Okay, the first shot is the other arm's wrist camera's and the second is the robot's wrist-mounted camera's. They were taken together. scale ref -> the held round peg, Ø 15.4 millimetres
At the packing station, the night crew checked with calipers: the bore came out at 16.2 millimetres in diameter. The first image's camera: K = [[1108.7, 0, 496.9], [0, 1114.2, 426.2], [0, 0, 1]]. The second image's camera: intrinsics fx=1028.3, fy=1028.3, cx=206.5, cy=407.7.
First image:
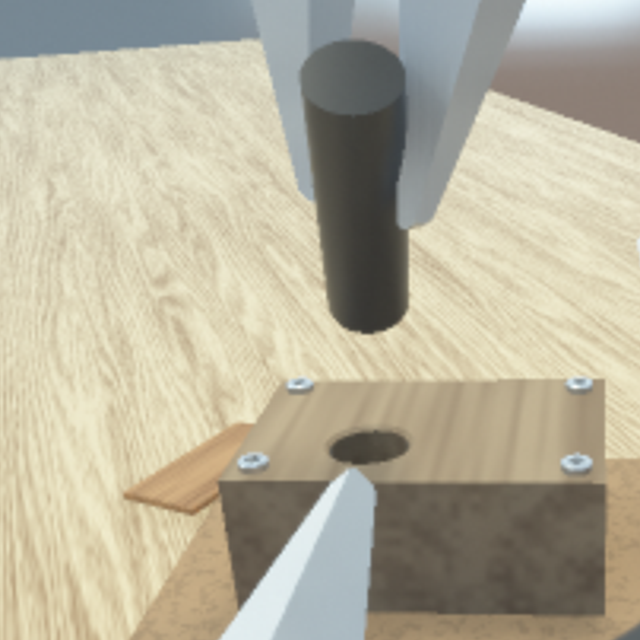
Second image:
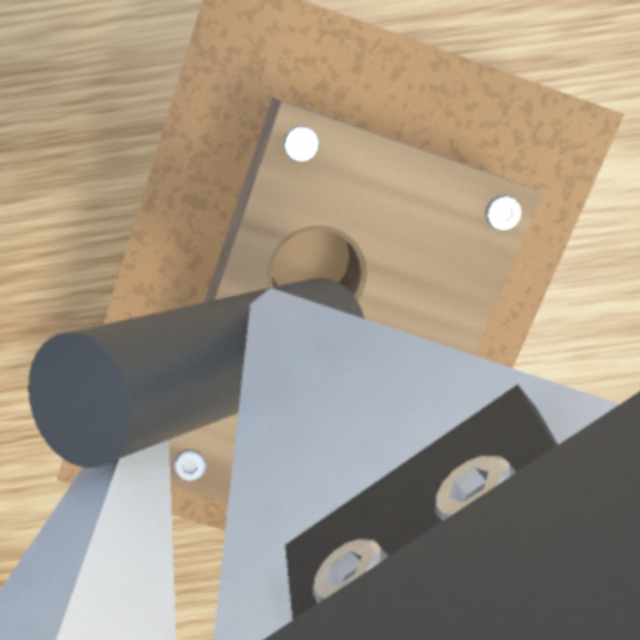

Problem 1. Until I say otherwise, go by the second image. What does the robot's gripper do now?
Tilt the held round peg's rear end 35° to the right and 3° toward the bottom of the picture, pivoting on its tip. Shift the held round peg 2.2 mm to the right and 2.2 mm toward the top of the picture. Then slide it straight in.
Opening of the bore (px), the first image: (369, 443)
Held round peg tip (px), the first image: (368, 300)
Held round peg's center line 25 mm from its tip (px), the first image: (362, 211)
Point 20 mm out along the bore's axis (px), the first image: (360, 350)
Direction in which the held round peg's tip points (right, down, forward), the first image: [-0.06, 0.49, 0.87]
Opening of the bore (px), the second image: (316, 275)
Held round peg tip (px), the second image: (320, 328)
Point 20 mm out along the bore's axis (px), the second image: (328, 298)
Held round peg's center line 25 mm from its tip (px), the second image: (227, 356)
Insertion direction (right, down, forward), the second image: [0.01, -0.31, 0.95]
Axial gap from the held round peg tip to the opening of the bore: 30.7 mm
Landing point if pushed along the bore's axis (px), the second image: (304, 287)
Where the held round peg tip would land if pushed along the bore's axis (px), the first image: (381, 446)
